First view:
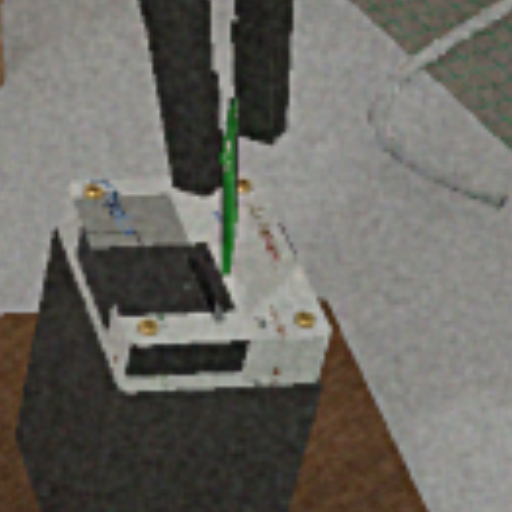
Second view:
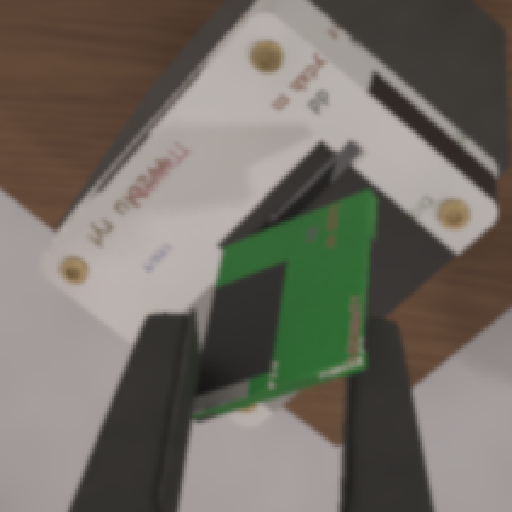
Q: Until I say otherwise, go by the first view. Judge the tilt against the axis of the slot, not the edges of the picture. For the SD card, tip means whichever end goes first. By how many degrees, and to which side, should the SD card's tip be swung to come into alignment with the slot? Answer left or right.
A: 11 degrees, left

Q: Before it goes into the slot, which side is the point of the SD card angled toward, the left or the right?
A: It's angled toward the right.

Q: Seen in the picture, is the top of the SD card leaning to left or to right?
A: left

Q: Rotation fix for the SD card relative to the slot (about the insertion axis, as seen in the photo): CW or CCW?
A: CCW

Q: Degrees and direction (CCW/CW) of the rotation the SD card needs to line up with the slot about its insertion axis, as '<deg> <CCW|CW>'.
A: 20 CCW

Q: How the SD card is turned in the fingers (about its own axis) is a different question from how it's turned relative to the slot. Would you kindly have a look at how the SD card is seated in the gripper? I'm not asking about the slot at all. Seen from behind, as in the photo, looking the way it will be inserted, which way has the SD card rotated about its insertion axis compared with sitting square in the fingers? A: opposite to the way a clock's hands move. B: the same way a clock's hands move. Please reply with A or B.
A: A

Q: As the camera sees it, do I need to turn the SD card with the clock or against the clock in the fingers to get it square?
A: with

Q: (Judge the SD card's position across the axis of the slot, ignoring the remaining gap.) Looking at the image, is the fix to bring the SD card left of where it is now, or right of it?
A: The fix is to bring it left.

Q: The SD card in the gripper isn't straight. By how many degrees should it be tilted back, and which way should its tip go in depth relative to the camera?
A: 2°, tip away from the camera

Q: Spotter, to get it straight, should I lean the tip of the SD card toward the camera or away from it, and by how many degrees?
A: Away from the camera, 2°

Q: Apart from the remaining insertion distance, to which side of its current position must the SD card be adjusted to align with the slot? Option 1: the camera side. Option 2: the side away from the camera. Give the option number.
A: 2

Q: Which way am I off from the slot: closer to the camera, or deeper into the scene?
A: Closer to the camera.

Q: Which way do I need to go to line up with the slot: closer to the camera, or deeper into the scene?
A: Deeper into the scene.
